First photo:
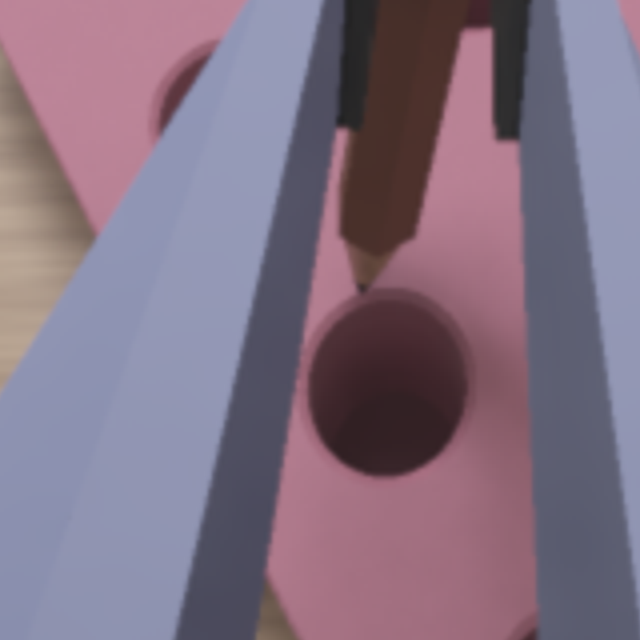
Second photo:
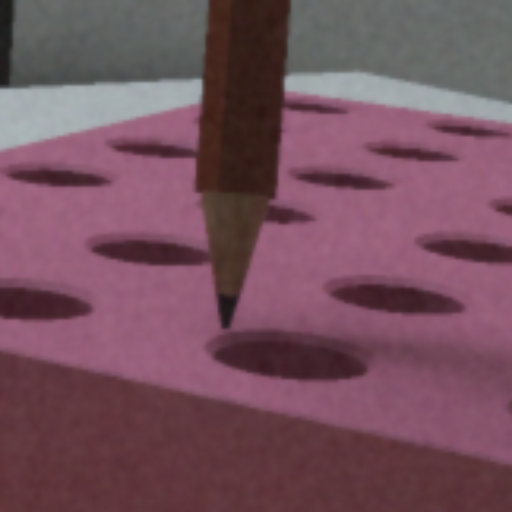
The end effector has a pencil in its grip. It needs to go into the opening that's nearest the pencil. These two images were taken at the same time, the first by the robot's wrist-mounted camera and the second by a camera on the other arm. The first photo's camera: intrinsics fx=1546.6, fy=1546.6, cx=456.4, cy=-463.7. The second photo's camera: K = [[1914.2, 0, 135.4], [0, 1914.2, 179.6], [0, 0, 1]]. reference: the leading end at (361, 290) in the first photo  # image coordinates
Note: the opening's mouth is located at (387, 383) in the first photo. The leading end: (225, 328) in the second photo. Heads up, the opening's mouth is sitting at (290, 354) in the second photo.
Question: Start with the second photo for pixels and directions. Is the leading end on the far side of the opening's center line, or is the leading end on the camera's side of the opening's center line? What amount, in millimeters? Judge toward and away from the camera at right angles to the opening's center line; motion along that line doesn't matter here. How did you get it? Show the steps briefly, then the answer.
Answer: The second photo: leading end at (225, 328), opening at (290, 354)
The first photo: leading end at (361, 290), opening at (387, 383)
Let g be the gap along the axis, d the offset away from the second photo's camera, and s the offset to the right in the second photo
s ≈ -7.7 mm
In the second photo it looks 2.3 mm out along the axis: 0.96 g + 0.27 d + 0.01 s = 2.3
In the first photo it looks 9.5 mm out along the axis: 0.22 g + 0.74 d - 0.64 s = 9.5
Solving: g = 0.8 mm, d = 5.9 mm
=> far side, 5.9 mm
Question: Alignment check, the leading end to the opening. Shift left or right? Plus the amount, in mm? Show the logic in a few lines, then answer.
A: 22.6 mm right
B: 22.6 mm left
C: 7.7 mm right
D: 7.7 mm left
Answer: Leading end at (225, 328), opening at (290, 354)
Gap along the axis ≈ 0.7 mm
Pushed straight in, it lands at (224, 333)
Its miss has a component of 67.4 px left
Scale that way ≈ 8.75 px/mm
Offset = 67.4 / 8.75 = 7.7 mm
=> C
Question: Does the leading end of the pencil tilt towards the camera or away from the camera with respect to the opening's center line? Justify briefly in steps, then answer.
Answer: If it were straight, the pencil would be seen about 75° from end-on
It's seen about 89° from end-on
Its back end leans 89 - 75 = 14° away from the camera, so its leading end points towards the camera
=> towards
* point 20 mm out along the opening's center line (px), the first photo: (382, 334)
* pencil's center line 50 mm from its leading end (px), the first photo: (415, 15)
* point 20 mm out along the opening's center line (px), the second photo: (306, 181)
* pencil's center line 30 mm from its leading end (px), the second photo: (244, 72)
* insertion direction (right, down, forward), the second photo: [-0.07, 0.98, 0.19]
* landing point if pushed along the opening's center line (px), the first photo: (361, 292)
